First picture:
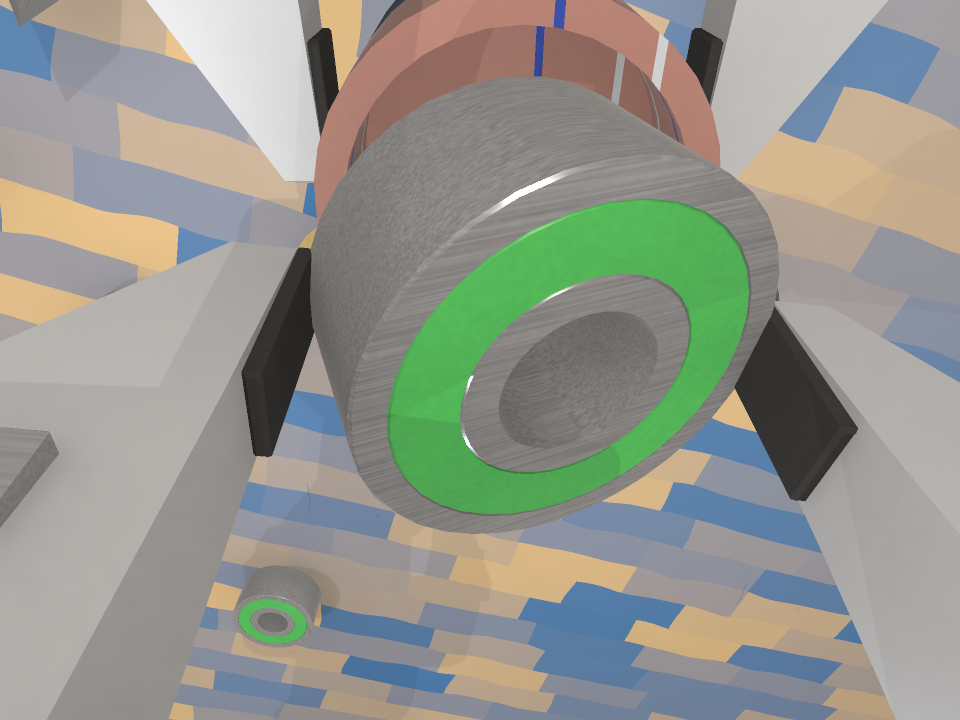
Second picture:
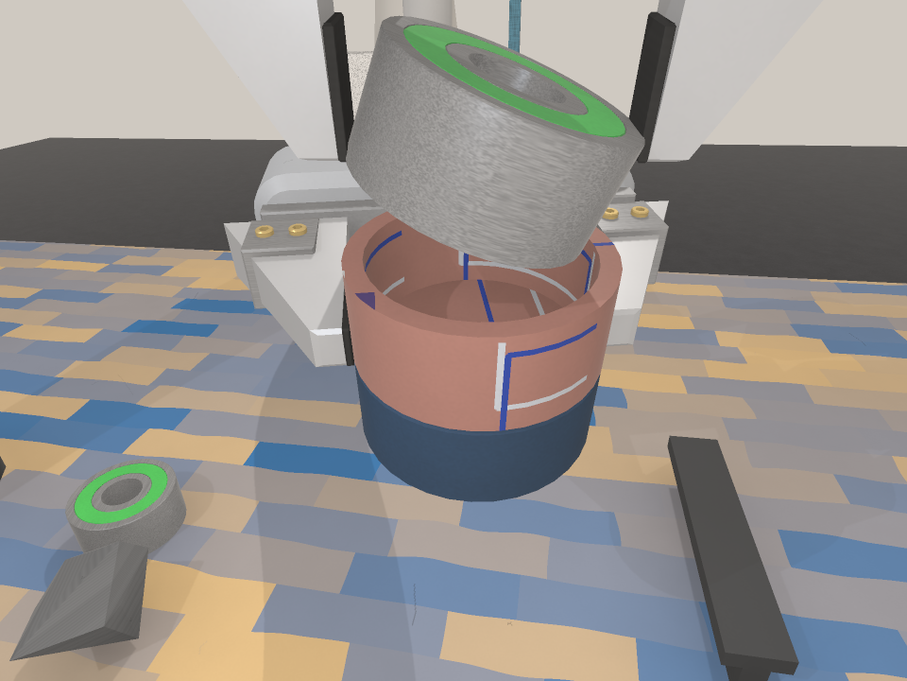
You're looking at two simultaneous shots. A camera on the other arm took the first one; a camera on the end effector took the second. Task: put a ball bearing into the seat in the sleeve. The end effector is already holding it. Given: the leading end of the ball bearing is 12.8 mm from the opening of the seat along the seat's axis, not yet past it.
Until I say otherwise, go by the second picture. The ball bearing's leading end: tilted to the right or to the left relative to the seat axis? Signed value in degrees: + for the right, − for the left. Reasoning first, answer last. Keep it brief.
Leading end at (468, 192)
20 mm back along its center line: (518, 77)
If it were straight, that would be at (471, 68)
The difference has a component of 47.0 px to the right
At about 6.55 px/mm, that's 47.0 / 6.55 = 7.2 mm
Its tail end leans asin(7.2 / 20) = 21° that way, so its leading end points to the left
Answer: -21

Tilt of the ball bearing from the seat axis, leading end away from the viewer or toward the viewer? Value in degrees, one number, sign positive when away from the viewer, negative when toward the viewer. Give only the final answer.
-1

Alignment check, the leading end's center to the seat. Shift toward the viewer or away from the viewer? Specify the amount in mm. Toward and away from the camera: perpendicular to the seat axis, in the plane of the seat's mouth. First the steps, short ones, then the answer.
The second picture: leading end at (468, 192), seat at (480, 252)
The first picture: leading end at (497, 275), seat at (515, 214)
Let g be the gap along the axis, d the offset away from the second picture's camera, and s the offset to the right in the second picture
s ≈ -2.4 mm
In the second picture it looks 10.2 mm out along the axis: 0.87 g + 0.49 d + 0.01 s = 10.2
In the first picture it looks 6.5 mm out along the axis: 0.44 g - 0.86 d + 0.28 s = 6.5
Solving: g = 12.8 mm, d = -1.8 mm
Answer: Away, 1.8 mm
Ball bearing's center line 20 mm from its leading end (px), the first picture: (580, 384)
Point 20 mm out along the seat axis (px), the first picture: (525, 298)
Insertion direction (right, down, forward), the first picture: [0.00, -0.63, 0.78]
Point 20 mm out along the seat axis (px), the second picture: (484, 148)
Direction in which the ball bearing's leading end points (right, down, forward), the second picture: [-0.36, 0.74, 0.58]
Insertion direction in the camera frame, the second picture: [0.00, 0.79, 0.62]
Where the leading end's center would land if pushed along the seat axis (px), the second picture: (467, 257)
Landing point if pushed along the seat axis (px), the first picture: (494, 225)

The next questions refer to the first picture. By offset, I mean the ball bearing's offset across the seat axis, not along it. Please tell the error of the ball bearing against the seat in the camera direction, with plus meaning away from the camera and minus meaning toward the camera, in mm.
+1.2 mm

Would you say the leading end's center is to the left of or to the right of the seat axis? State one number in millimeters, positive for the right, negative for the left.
-2.9
